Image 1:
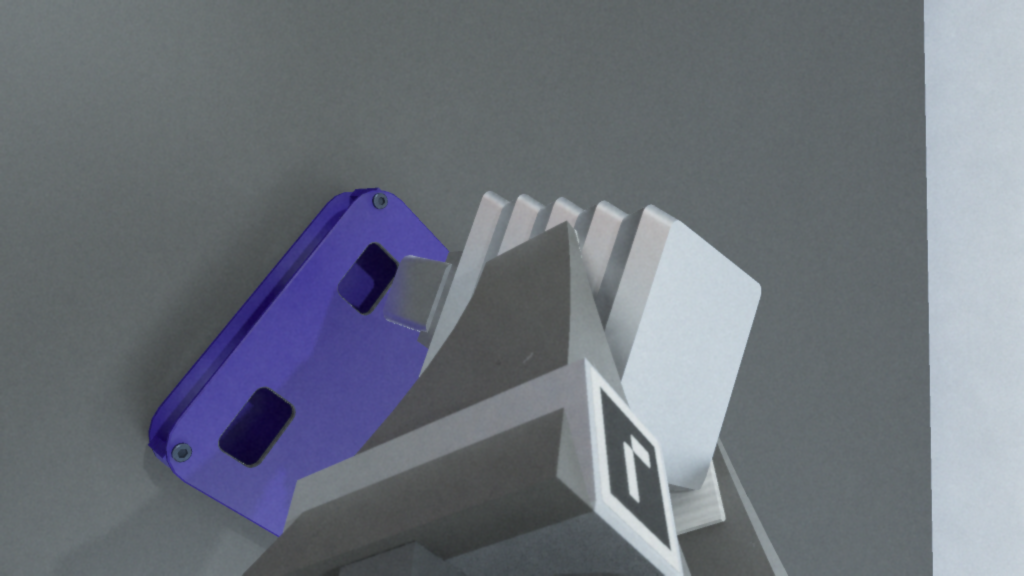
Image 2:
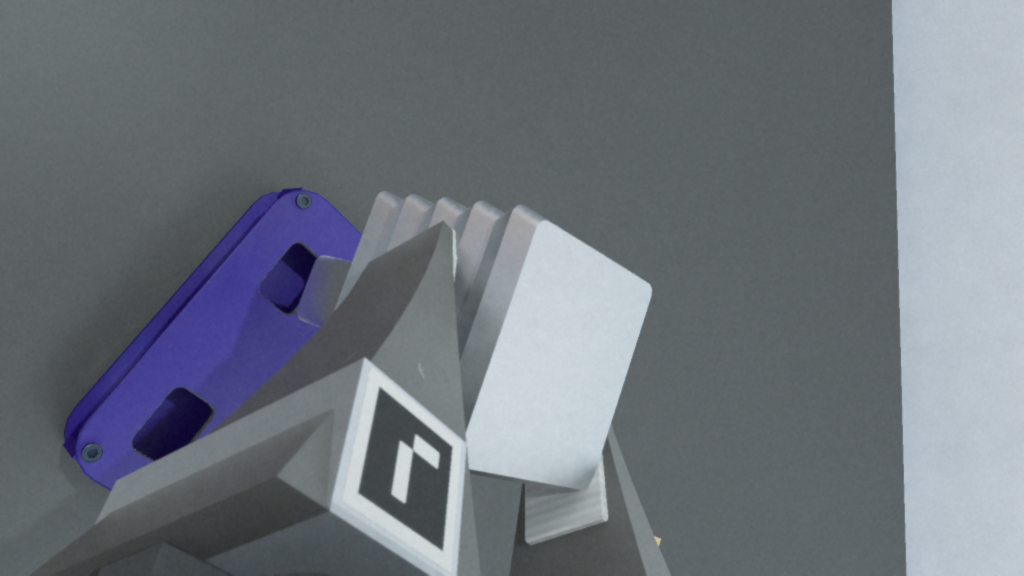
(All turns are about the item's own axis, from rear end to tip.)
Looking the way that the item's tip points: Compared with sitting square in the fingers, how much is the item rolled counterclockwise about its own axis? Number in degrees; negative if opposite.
20

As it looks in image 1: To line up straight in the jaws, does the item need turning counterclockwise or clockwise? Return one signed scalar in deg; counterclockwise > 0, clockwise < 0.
-20
